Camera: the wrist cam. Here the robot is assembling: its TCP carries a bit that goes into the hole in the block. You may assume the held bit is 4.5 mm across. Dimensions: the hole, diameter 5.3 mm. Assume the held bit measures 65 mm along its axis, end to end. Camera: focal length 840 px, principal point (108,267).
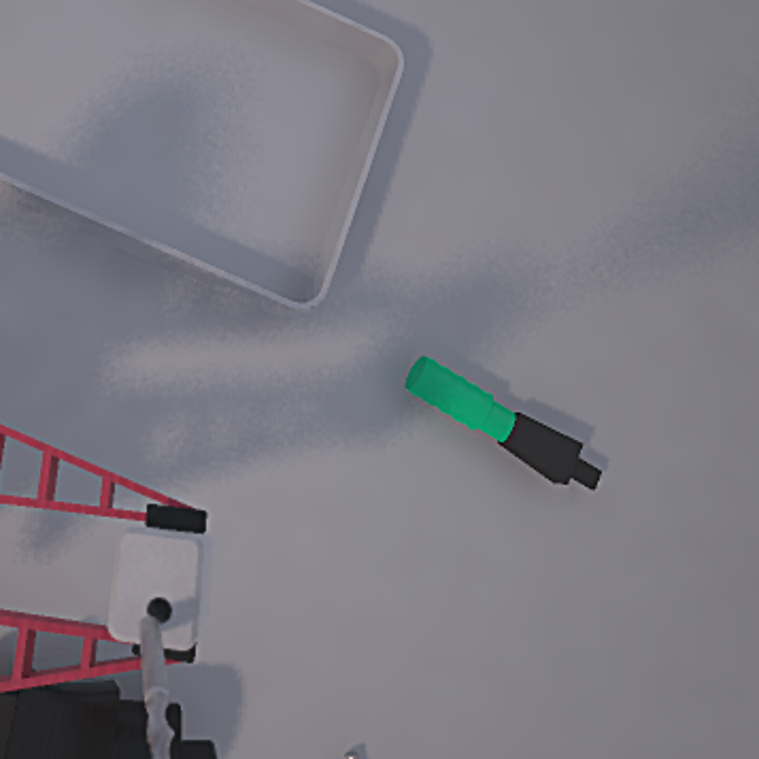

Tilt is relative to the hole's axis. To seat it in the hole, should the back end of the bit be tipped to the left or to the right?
left
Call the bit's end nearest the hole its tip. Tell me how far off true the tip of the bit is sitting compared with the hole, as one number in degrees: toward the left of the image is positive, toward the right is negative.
8°
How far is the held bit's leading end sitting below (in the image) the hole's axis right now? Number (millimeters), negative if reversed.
3
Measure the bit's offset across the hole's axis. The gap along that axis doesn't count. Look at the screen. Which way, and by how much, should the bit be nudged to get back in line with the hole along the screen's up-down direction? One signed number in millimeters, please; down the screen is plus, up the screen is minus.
-3 mm
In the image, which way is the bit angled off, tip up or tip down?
Tip up
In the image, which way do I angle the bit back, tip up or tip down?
Tip down
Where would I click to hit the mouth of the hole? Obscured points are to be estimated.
(159,610)
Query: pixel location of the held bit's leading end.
(149,625)
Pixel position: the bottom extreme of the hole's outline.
(159,624)
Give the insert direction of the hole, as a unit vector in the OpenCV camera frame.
[0.16, 0.29, 0.94]
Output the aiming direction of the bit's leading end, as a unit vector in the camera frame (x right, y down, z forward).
[0.00, -0.02, 1.00]
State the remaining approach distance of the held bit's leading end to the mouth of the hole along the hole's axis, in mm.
Unclear from nearly end-on: roughly 0 to 5 mm. A side view would settle it.
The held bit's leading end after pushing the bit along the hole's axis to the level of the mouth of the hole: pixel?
(149,624)
